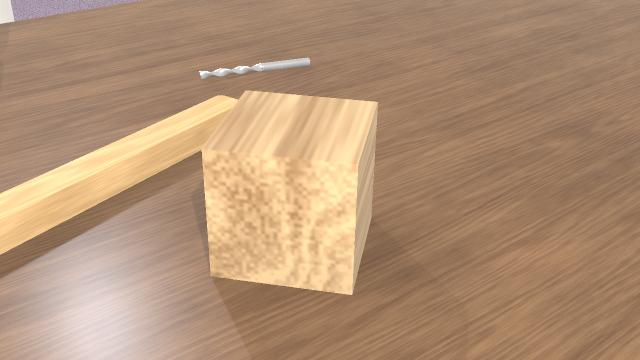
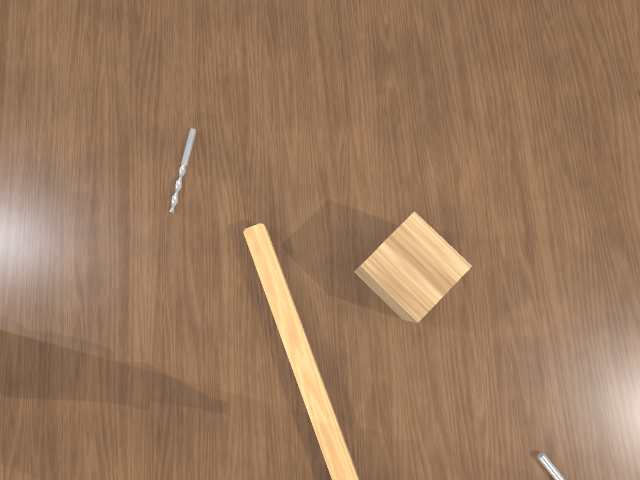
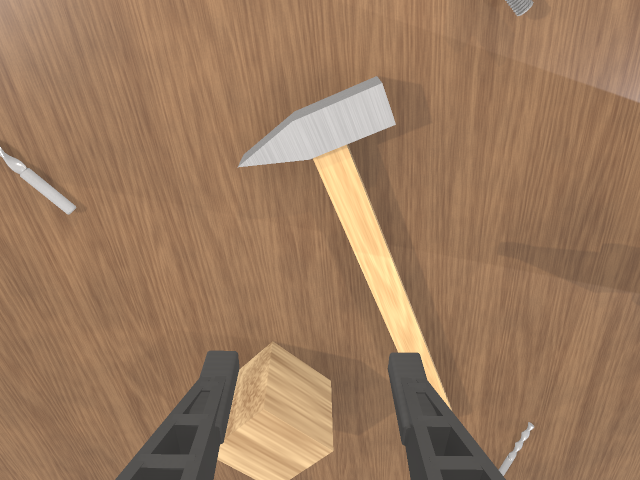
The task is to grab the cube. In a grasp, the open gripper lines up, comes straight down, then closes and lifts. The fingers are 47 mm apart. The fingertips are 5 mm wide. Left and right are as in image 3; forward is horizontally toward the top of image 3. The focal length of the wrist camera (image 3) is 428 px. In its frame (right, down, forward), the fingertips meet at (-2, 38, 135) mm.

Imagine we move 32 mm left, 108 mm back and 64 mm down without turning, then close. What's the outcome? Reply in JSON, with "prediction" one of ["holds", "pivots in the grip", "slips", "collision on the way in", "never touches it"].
{"prediction": "never touches it"}

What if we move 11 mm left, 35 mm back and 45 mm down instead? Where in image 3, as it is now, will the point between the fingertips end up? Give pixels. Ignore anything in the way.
(291, 343)

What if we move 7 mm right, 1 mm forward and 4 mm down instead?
(336, 347)

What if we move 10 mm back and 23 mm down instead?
(314, 334)
